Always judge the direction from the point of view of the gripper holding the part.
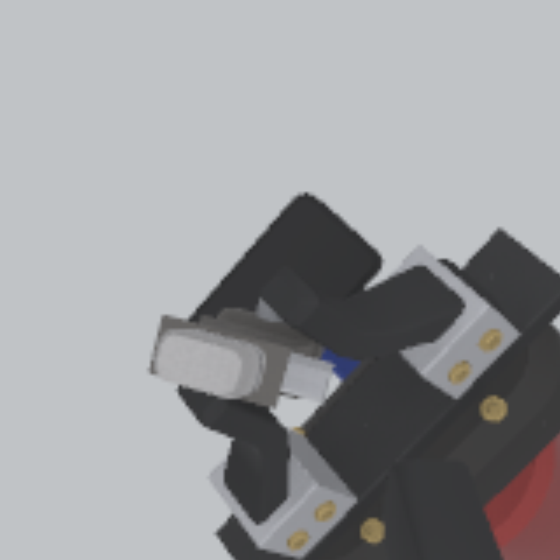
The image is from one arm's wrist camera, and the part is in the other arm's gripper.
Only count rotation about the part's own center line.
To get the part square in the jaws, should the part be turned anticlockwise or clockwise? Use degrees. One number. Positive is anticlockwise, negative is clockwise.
+27.4
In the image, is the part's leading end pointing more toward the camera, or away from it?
Toward
